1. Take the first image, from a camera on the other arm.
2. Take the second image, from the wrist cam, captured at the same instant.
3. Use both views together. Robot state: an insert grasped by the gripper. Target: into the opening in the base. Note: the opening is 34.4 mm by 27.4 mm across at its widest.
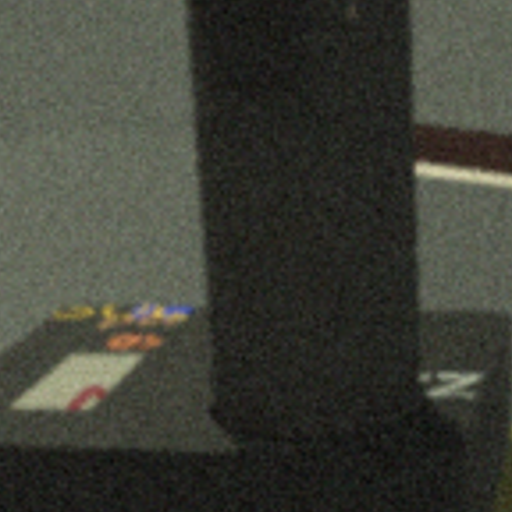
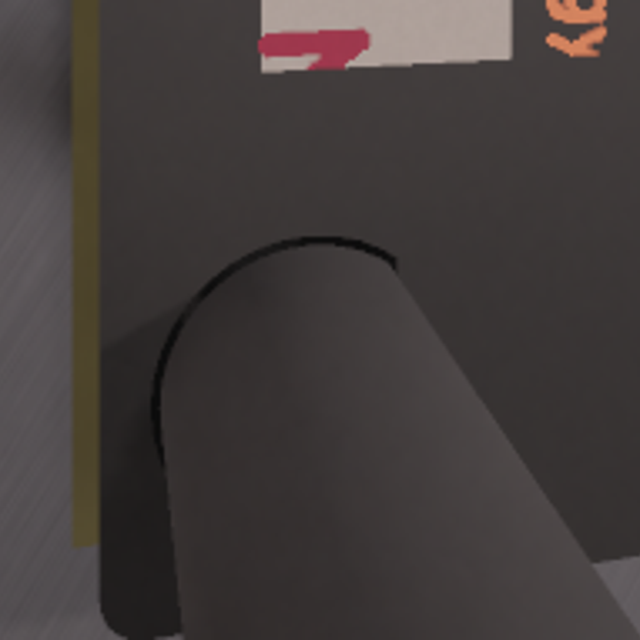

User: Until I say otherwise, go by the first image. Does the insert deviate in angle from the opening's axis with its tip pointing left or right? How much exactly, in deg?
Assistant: right, 0.1 degrees

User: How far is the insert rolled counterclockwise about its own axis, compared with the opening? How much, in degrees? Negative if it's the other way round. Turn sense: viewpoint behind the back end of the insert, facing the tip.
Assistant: 0.0
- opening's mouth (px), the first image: [318, 404]
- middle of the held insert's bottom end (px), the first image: [318, 403]
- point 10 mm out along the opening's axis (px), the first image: [315, 343]
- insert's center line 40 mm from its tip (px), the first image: [305, 149]
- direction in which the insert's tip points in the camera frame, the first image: [0.04, 0.95, 0.32]
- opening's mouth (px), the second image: [308, 389]
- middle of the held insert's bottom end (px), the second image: [308, 390]
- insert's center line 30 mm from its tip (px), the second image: [371, 556]
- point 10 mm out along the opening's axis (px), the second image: [325, 435]
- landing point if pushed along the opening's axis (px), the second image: [308, 389]
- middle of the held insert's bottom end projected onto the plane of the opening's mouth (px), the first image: [318, 404]

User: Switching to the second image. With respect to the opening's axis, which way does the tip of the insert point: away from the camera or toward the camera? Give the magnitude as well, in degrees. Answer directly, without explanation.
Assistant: away, 0.1 degrees
